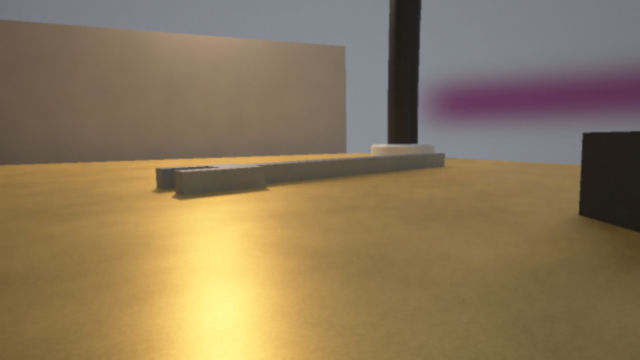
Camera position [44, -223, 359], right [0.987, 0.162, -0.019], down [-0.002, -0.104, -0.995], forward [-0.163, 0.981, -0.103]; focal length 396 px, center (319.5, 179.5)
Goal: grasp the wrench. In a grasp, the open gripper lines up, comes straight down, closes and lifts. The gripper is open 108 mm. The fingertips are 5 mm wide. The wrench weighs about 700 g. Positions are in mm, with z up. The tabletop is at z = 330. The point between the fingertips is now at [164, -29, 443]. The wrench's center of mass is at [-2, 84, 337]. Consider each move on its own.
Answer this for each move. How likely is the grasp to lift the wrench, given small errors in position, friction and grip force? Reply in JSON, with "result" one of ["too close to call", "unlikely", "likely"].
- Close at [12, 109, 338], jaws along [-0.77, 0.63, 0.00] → {"result": "too close to call"}
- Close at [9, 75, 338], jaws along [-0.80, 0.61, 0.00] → {"result": "likely"}
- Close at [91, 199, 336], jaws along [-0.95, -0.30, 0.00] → {"result": "unlikely"}
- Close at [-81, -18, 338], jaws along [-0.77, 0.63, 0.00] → {"result": "unlikely"}
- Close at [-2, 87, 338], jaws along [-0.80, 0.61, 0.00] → {"result": "likely"}
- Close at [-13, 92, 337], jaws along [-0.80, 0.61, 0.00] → {"result": "likely"}
